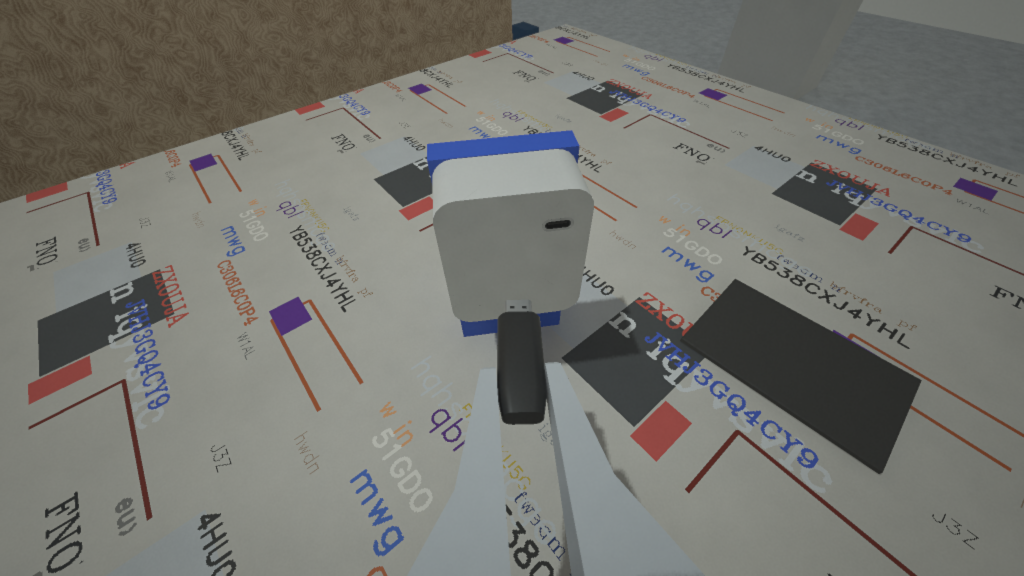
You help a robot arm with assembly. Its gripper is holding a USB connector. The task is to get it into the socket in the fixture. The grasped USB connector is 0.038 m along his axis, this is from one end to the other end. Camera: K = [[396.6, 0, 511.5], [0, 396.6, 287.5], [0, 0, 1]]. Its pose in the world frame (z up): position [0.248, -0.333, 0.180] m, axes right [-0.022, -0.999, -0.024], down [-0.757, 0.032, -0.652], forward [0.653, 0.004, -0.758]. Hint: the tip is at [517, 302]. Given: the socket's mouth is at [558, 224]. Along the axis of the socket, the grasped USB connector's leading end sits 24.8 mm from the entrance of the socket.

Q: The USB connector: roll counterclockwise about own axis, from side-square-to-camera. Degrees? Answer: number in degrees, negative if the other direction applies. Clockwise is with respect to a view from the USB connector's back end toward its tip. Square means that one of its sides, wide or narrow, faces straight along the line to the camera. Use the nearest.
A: -2
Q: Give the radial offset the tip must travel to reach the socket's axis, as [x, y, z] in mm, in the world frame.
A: [2.1, -17.4, 7.4]
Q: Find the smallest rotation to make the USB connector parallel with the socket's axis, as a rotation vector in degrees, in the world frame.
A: [1, -4, 7]
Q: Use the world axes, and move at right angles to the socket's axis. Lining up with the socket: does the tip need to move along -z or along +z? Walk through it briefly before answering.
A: Move right ≈ 18.6 mm, along [0.12, -0.97, 0.20]
Move farther from the camera ≈ -3.7 mm, along [0.02, -0.20, -0.98]
z: 18.6 × 0.2 + -3.7 × -0.98 = 7.3 mm
Answer: +z
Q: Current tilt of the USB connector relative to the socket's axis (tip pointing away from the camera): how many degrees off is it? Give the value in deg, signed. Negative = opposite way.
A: 6
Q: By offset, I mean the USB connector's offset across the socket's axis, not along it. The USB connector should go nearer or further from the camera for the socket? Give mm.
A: Nearer, 3.7 mm.
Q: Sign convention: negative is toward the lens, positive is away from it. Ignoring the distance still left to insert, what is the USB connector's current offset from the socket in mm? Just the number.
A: 3.7
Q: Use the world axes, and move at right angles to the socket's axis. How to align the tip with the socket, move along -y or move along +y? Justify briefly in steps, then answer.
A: Move right ≈ 18.6 mm, along [0.12, -0.97, 0.20]
Move farther from the camera ≈ -3.7 mm, along [0.02, -0.20, -0.98]
y: 18.6 × -0.97 + -3.7 × -0.2 = -17.3 mm
Answer: -y
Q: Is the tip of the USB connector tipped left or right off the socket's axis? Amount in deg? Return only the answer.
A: 6° right
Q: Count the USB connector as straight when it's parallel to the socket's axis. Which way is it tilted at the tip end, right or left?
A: right
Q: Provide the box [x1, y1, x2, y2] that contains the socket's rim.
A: [545, 219, 571, 229]
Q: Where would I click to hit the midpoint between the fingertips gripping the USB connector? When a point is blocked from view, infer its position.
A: [520, 370]
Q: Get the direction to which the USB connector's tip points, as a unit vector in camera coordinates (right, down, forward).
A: [-0.02, -0.70, 0.71]
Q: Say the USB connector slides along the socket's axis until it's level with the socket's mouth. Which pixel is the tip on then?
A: [507, 246]
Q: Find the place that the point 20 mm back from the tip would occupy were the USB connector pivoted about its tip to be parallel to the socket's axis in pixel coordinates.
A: [528, 358]
